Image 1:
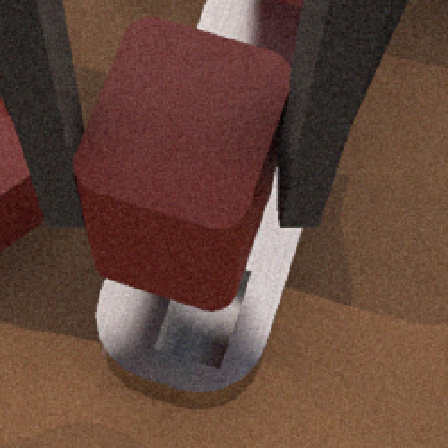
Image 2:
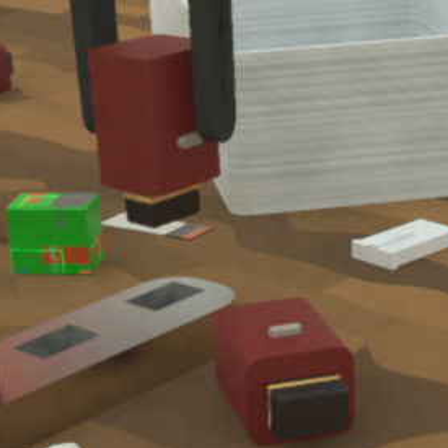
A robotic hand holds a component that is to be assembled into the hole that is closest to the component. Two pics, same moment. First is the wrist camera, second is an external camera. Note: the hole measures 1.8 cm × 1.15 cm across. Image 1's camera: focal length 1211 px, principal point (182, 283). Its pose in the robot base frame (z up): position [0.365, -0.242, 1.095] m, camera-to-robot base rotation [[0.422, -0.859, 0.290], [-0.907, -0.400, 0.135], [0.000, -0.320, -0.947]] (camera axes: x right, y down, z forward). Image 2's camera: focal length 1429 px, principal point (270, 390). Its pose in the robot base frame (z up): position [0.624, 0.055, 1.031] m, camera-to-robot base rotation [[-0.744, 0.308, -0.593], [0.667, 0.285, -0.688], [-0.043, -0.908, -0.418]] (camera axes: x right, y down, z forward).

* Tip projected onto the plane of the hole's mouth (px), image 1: (183, 289)
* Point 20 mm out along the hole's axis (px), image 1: (205, 269)
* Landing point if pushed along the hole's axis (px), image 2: (170, 302)
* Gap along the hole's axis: 22.2 mm
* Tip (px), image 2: (164, 217)
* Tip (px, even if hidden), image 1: (183, 243)
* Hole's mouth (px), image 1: (203, 309)
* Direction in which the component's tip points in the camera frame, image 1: [0.00, 0.32, 0.95]
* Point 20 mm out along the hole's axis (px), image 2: (159, 220)
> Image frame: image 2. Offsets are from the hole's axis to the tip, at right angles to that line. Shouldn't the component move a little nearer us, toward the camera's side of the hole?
No
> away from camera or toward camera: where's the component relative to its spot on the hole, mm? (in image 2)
toward camera, 4.6 mm
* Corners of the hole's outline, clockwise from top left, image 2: (124, 301), (174, 281), (205, 290), (155, 311)
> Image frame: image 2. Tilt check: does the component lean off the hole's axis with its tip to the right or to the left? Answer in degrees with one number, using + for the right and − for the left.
0
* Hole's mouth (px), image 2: (165, 295)
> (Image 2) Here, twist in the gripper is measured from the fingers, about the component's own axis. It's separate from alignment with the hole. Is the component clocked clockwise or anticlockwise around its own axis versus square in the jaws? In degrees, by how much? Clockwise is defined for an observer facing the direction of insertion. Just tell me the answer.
Clockwise, 19°
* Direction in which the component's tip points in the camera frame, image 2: [0.04, 0.91, 0.42]
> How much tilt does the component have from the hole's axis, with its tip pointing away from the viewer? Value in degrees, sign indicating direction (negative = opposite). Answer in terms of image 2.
0
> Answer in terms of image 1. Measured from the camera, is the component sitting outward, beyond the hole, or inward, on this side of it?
Outward
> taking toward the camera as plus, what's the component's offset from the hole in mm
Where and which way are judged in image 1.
-3.4 mm
